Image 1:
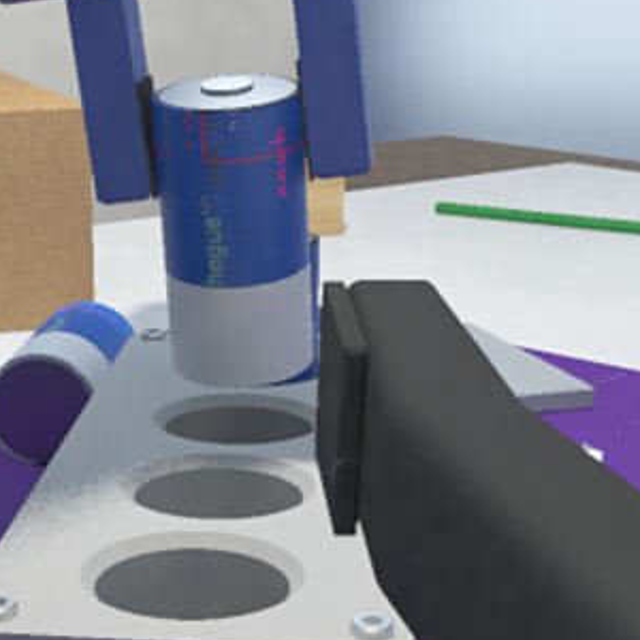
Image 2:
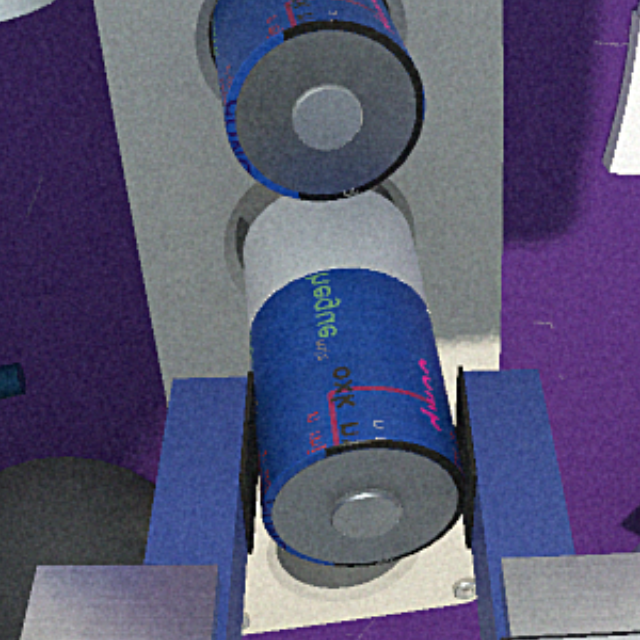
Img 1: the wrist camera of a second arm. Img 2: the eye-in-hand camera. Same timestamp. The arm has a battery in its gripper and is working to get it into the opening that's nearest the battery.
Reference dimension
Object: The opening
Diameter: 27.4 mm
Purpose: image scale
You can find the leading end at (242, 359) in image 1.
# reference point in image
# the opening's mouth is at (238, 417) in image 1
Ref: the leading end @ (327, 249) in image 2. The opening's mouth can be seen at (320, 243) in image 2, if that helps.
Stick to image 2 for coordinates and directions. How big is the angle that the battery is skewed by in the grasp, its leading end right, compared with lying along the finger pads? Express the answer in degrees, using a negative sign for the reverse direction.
-5

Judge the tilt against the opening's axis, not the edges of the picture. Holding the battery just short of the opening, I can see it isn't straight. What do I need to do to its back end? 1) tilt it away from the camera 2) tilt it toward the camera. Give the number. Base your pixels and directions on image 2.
2

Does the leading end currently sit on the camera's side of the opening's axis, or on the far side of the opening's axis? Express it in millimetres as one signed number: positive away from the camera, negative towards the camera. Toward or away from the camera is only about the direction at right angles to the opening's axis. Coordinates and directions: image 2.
-4.7

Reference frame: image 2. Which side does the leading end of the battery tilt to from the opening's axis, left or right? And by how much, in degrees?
right, 4 degrees

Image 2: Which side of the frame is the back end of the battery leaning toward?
Left
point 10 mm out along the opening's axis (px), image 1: (238, 365)
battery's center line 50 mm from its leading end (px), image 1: (226, 91)
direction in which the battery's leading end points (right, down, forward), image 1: [0.08, 0.91, 0.42]
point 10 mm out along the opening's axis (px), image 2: (328, 276)
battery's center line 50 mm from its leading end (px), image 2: (365, 509)
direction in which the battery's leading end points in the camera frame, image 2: [-0.06, -0.72, 0.69]
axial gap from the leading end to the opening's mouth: 9.7 mm
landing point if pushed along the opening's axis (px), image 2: (319, 217)
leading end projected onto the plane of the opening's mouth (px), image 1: (242, 410)

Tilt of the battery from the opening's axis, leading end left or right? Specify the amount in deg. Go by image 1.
right, 3 degrees

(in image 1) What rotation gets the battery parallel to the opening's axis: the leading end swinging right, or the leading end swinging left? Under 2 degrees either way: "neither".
left

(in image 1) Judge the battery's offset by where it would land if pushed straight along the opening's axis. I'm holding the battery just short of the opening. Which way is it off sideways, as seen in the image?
Right.

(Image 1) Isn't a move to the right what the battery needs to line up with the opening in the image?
No
